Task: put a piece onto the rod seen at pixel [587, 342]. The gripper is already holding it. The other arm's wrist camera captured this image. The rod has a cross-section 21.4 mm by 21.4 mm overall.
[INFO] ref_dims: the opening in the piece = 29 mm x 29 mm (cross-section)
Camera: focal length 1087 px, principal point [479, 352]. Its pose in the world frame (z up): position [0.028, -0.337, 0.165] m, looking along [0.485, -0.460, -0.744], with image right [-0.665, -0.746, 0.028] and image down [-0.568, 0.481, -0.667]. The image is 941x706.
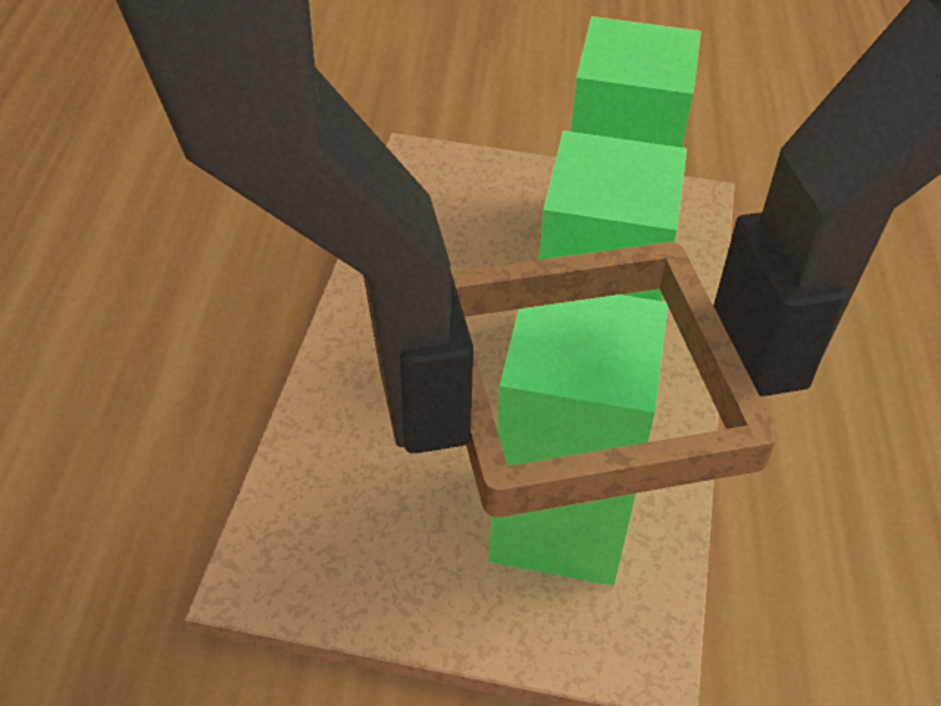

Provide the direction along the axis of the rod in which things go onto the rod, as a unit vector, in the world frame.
[0.00, 0.00, -1.00]

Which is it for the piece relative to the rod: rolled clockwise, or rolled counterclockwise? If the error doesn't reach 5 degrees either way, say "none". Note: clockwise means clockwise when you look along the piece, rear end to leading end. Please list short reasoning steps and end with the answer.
Across its leading end, its midline runs from [454, 404] to [718, 362]
Matched to the rod, that would run from [454, 360] to [727, 406]
So it's rolled about 24° counterclockwise
So: Counterclockwise

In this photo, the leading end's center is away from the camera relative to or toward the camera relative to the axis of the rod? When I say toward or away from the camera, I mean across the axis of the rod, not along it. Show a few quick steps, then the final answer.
Leading end at [589, 383], rod at [587, 342]
Gap along the axis ≈ 8.6 mm
Pushed straight on, it lands at [582, 424]
Its miss has a component of 81.9 px toward the camera
Scale that way ≈ 5.48 px/mm
Offset = 81.9 / 5.48 = 14.9 mm
So: Toward

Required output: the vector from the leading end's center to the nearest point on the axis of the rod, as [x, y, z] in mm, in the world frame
[10.1, -11.1, 0.0]

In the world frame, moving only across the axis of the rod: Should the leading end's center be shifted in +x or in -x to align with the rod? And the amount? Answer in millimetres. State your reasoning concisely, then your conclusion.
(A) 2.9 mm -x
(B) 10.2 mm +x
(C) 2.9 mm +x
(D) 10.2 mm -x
Move right ≈ -1.1 mm, along [-0.79, -0.62, 0.00]
Move away from the camera ≈ 15.0 mm, along [0.62, -0.79, 0.00]
x: -1.1 × -0.79 + 15.0 × 0.62 = 10.2 mm
So: B

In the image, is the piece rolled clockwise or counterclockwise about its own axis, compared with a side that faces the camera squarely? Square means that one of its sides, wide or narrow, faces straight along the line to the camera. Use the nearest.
Counterclockwise
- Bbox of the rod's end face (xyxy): [499, 279, 668, 412]
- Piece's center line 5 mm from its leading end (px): [593, 357]
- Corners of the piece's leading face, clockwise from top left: [427, 305], [672, 271], [771, 470], [486, 521]
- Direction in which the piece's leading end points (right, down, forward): [-0.03, 0.67, 0.74]
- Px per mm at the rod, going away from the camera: 5.1
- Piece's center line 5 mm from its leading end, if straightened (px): [593, 357]
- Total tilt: 0 degrees
